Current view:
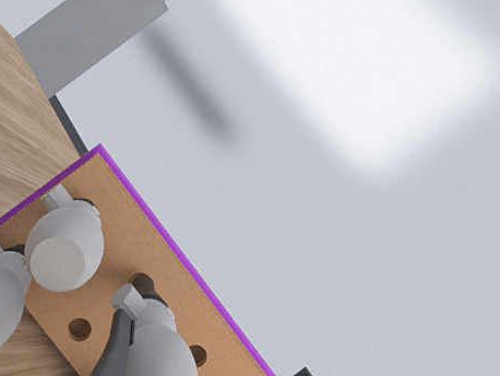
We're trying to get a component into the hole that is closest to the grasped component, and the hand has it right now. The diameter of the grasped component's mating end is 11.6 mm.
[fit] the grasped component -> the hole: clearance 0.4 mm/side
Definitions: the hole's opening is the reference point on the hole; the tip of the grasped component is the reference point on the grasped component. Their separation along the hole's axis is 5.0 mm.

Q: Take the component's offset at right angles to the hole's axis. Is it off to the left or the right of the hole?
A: right
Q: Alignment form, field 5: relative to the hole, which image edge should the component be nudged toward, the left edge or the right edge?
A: Left edge
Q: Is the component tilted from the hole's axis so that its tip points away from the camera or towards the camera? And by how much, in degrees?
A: 3 degrees towards
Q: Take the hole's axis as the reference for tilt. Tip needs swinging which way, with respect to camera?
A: Away from the camera.
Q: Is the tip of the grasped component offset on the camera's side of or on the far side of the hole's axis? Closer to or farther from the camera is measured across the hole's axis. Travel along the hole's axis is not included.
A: Camera's side
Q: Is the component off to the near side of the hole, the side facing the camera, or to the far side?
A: near
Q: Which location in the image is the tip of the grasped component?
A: [142, 285]
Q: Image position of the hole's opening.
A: [139, 284]
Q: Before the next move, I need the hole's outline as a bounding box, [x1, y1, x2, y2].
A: [127, 272, 151, 296]
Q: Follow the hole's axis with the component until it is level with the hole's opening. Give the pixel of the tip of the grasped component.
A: [142, 280]
